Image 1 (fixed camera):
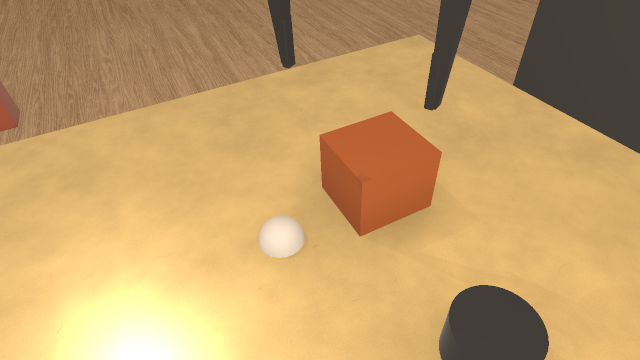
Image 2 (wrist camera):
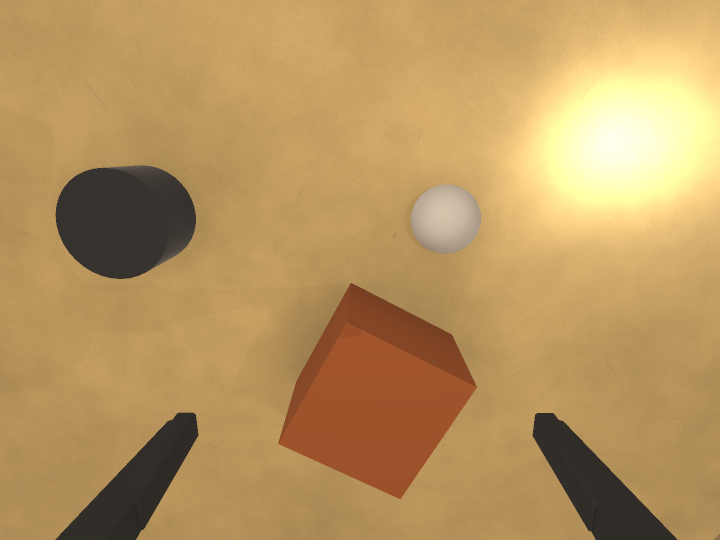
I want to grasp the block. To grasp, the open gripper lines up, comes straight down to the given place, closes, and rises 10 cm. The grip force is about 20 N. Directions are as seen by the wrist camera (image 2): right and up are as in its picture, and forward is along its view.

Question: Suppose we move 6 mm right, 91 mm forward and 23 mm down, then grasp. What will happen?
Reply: It's held firmly, and lifts cleanly.

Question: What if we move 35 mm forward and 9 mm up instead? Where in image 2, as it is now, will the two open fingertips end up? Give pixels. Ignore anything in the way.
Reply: [236, 360] and [491, 360]

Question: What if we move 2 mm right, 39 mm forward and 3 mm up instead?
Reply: [245, 375] and [493, 374]
